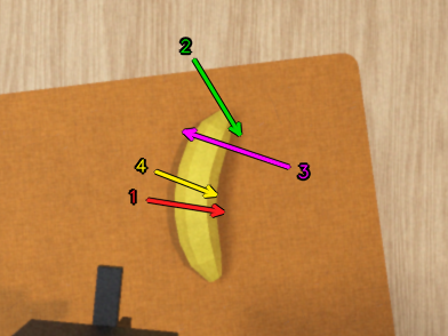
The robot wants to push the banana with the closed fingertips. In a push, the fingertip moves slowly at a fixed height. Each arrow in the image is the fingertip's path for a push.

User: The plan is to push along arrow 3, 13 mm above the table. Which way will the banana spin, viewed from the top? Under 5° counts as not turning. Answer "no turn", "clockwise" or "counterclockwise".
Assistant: counterclockwise

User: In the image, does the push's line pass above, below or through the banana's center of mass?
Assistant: Above it
